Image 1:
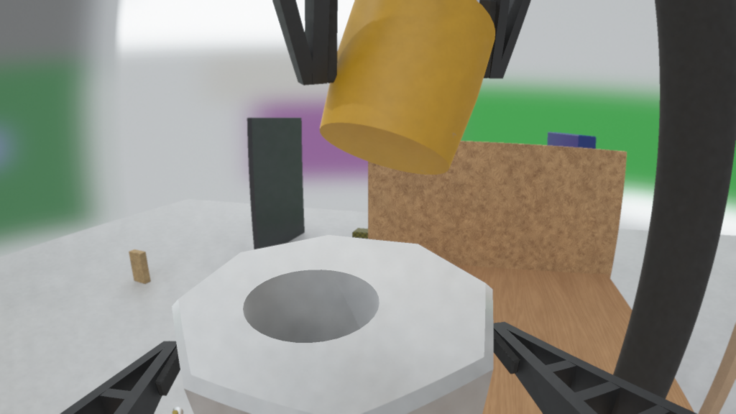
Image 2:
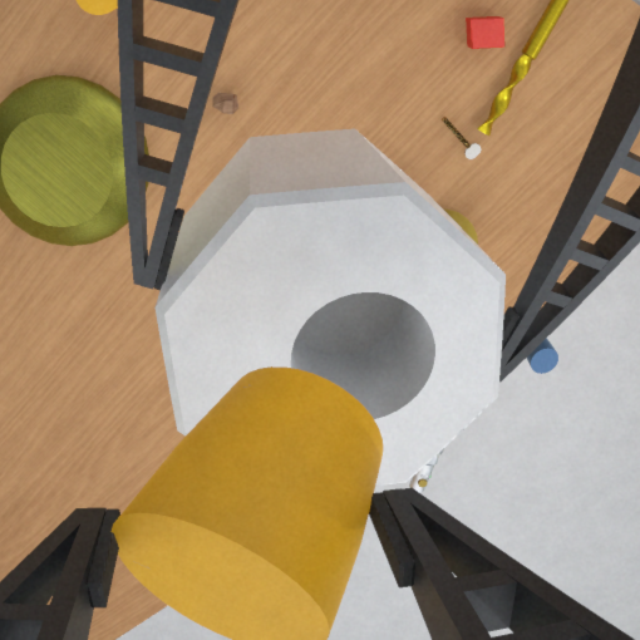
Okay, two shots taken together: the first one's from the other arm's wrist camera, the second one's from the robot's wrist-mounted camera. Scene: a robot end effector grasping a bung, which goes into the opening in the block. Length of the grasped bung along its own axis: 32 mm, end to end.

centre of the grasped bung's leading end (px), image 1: (383, 151)
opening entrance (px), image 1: (310, 300)
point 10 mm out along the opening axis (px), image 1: (307, 261)
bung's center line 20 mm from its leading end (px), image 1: (410, 65)
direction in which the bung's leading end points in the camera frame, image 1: [-0.29, 0.95, -0.12]
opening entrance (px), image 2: (364, 360)
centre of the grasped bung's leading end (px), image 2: (304, 429)
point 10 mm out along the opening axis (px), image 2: (371, 384)
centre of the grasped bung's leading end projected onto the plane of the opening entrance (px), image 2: (291, 337)
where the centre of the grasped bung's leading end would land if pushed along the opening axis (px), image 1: (382, 298)
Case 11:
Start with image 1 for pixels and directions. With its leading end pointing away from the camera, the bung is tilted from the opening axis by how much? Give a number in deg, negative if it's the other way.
-23.5
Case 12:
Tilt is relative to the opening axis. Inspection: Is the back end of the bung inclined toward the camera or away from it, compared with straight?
The back end is inclined 23.5° away from the camera.
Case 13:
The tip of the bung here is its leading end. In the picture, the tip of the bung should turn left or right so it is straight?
right
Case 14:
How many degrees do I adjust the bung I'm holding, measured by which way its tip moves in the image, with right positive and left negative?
19.0°
